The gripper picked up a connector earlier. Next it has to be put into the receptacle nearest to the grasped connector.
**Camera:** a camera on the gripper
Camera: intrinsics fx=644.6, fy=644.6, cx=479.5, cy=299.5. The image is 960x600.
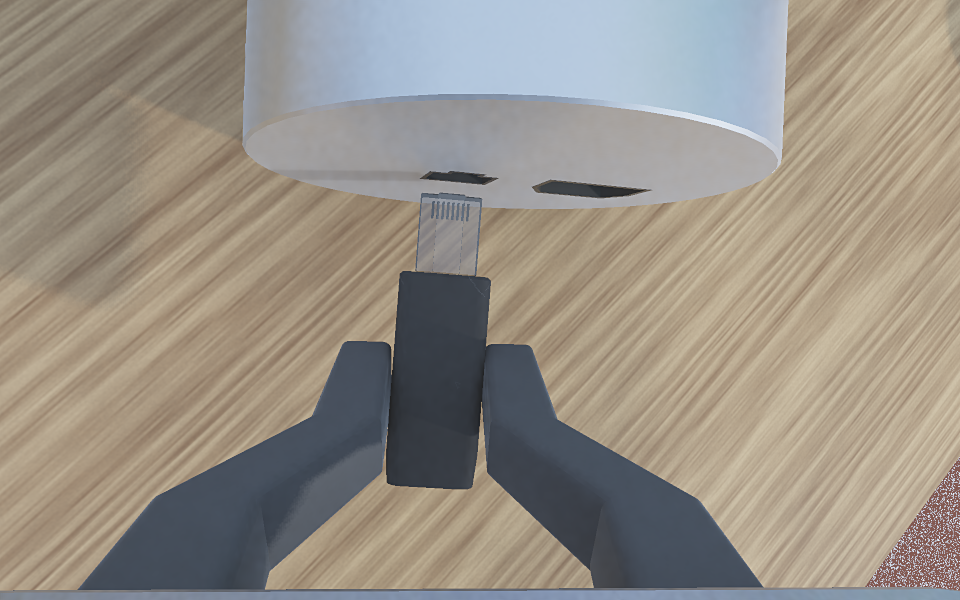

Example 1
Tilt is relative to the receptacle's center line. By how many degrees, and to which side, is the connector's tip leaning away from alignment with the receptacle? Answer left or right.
2.3 degrees, right
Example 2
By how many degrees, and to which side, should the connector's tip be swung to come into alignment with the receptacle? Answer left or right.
2.3 degrees, left
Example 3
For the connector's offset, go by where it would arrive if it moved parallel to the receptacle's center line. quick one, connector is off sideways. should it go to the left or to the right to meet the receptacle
to the right
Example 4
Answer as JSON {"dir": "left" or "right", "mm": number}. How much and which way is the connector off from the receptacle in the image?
{"dir": "left", "mm": 1}
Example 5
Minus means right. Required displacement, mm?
-1 mm
